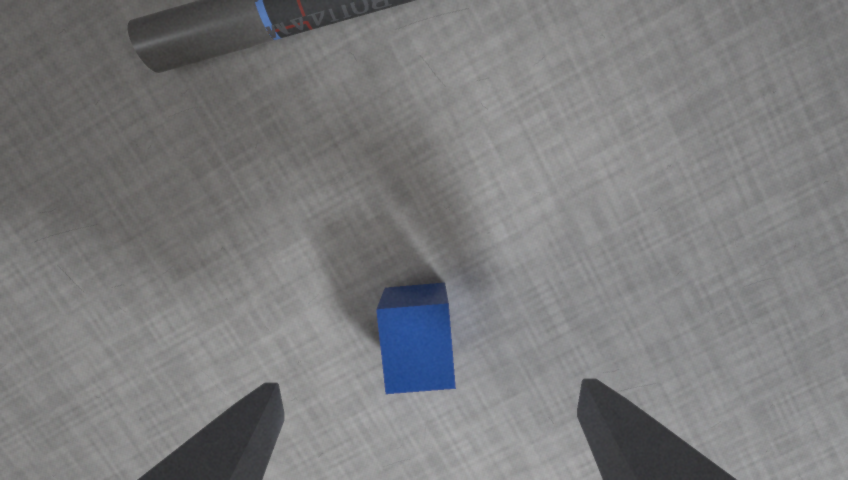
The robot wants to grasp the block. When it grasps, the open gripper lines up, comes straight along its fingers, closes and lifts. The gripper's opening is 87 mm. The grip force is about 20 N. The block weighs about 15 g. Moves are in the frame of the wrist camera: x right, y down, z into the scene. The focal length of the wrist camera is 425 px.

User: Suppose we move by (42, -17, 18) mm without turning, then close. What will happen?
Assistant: A finger hits the block on the way in.

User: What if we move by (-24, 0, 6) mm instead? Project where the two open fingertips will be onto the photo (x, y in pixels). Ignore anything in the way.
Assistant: (209, 392) and (492, 389)

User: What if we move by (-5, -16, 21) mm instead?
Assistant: (286, 330) and (541, 327)

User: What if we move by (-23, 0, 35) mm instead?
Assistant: (250, 364) and (482, 361)
